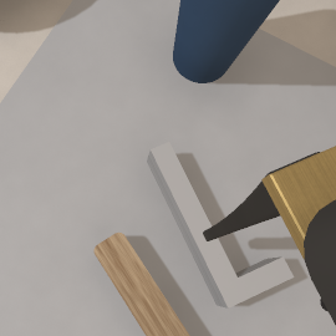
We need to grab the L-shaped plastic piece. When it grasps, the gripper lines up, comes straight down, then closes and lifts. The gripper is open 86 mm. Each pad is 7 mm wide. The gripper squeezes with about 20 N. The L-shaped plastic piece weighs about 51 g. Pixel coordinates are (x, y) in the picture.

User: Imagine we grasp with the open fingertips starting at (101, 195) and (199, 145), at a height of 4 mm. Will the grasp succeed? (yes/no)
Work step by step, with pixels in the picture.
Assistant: Way in: clear.
The fingers overlap it by 20 mm from their tips.
Width at the pads: 14 mm
Once gripped, the pads press on it head-on.
Weight: about 51 g
Center of mass: (207, 235), 64 mm horizontally from the middle of where it's gripped
The pads can hold that.
Answer: yes
